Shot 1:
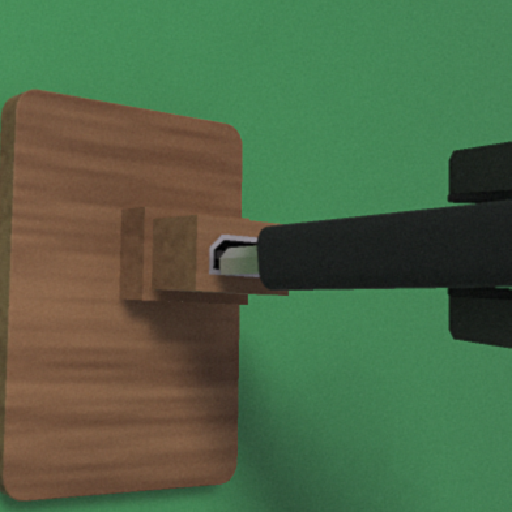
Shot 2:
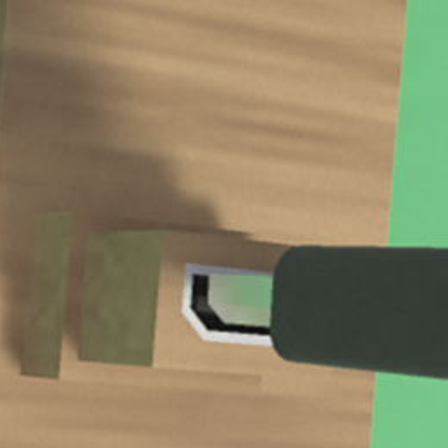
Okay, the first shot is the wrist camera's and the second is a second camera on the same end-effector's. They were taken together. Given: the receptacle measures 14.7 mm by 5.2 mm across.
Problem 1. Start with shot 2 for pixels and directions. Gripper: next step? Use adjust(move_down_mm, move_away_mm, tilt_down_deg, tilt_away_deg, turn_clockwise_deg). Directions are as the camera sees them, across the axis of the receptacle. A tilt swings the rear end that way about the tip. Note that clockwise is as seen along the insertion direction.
adjust(0.8, -0.5, -2, 0, 4)
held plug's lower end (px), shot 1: (248, 261)
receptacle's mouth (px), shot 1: (244, 256)
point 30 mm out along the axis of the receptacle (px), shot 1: (434, 251)
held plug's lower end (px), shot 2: (263, 298)
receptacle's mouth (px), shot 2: (249, 307)
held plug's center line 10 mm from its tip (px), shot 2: (358, 304)
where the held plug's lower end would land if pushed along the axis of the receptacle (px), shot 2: (253, 298)
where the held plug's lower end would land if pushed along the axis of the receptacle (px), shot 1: (242, 261)
